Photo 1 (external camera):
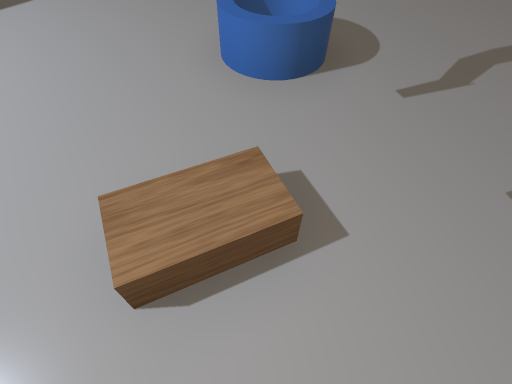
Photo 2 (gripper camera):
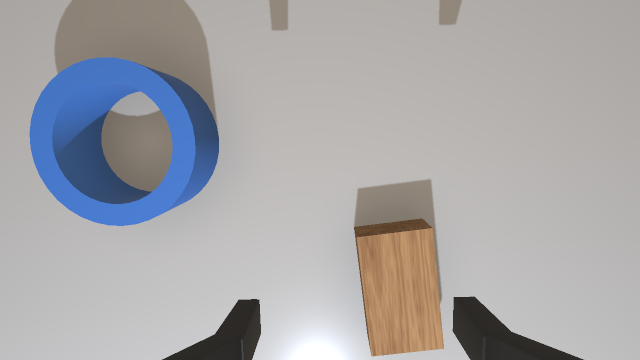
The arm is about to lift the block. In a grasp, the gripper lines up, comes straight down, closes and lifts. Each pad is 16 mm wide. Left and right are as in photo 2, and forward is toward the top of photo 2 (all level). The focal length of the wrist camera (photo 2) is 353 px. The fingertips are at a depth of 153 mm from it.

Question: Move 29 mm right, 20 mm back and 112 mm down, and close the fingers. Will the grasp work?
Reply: Yes.
